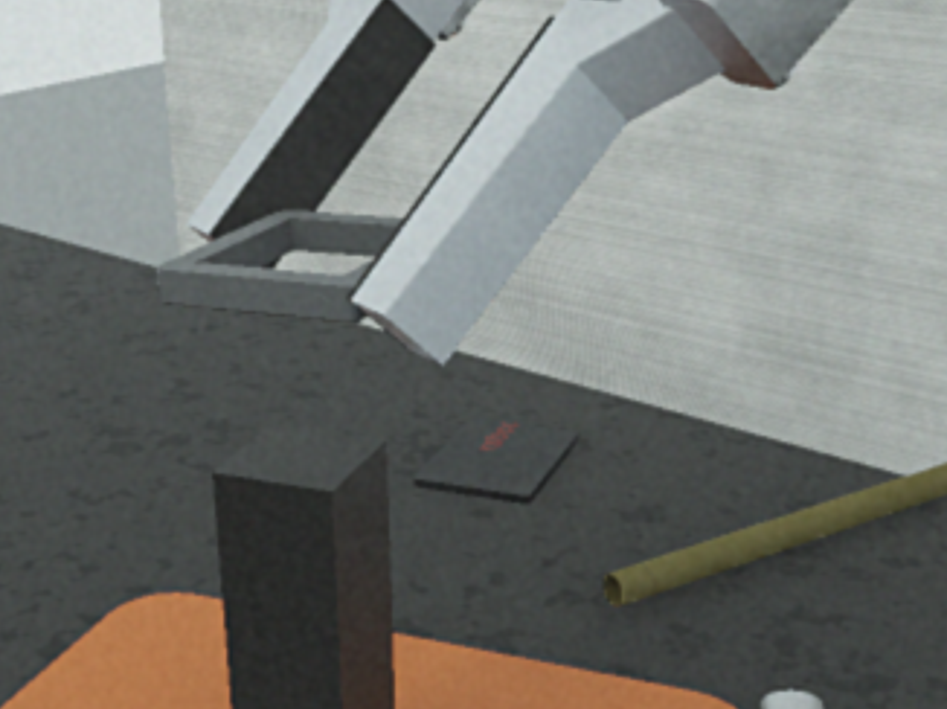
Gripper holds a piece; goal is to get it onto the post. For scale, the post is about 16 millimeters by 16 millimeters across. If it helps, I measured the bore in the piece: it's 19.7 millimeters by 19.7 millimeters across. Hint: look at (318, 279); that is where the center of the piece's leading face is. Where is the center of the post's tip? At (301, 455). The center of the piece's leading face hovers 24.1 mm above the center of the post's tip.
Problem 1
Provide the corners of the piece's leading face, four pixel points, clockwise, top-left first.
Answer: (156, 303), (286, 241), (473, 256), (357, 325)
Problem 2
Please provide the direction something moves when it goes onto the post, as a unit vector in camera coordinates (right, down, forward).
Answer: [0.02, 0.93, 0.37]
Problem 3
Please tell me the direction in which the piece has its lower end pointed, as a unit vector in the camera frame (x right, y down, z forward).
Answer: [0.07, 0.94, 0.34]
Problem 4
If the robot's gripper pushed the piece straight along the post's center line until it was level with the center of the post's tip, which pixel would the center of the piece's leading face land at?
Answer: (327, 468)
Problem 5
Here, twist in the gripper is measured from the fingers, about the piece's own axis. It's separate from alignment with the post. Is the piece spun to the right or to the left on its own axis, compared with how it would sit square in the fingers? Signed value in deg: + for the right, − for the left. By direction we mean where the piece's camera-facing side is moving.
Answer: 30
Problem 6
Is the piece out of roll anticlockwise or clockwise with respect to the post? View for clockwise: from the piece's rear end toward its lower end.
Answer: clockwise
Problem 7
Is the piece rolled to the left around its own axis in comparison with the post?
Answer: yes
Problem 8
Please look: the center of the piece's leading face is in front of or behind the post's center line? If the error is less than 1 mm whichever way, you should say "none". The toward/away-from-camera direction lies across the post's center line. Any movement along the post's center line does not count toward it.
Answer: in front
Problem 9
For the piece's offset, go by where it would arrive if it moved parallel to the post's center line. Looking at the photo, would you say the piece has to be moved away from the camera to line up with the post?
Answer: Yes
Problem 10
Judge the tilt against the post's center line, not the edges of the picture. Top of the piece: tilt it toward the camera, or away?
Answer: Toward
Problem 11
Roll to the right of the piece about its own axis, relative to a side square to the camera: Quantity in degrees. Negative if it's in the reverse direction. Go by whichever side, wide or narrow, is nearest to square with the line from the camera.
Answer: -34
